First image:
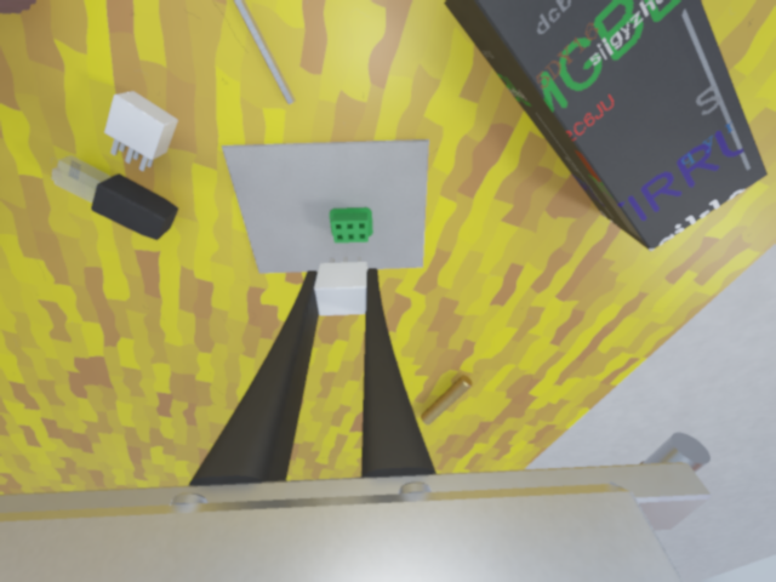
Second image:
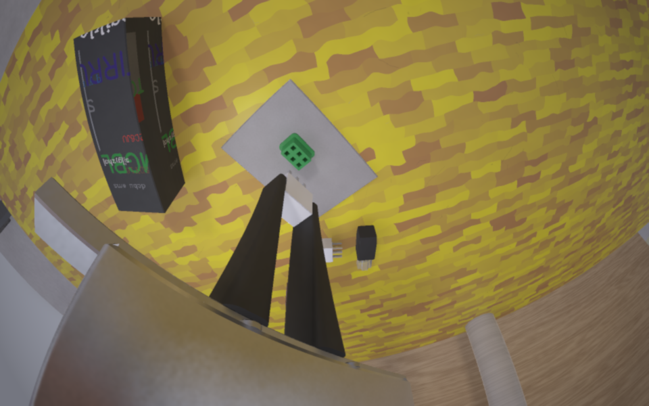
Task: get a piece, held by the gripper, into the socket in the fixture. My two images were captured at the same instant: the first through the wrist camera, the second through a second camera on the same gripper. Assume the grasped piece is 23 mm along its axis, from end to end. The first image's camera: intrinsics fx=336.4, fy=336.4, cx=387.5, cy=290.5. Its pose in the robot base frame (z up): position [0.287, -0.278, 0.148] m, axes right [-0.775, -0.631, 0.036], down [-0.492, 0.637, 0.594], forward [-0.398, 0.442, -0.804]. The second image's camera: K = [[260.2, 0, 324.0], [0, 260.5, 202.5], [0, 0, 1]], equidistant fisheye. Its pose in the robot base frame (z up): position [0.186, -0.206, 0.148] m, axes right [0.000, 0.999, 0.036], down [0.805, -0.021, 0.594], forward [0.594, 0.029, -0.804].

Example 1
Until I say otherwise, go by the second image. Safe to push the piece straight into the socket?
Yes. It's lined up and straight, so guide it straight in.
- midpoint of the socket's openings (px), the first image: (350, 232)
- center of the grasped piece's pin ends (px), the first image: (346, 264)
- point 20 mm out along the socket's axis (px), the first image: (347, 254)
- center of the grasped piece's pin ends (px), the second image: (293, 181)
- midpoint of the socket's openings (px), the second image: (296, 156)
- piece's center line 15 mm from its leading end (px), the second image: (291, 198)
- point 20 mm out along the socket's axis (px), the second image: (293, 174)
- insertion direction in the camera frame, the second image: [-0.04, -0.59, 0.80]
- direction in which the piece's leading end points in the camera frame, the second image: [-0.04, -0.59, 0.80]
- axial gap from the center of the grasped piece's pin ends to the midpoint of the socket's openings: 0.0269 m
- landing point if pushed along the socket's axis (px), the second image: (296, 156)
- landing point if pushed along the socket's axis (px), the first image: (350, 232)

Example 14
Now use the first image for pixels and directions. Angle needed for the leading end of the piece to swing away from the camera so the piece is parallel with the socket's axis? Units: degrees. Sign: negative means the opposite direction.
0
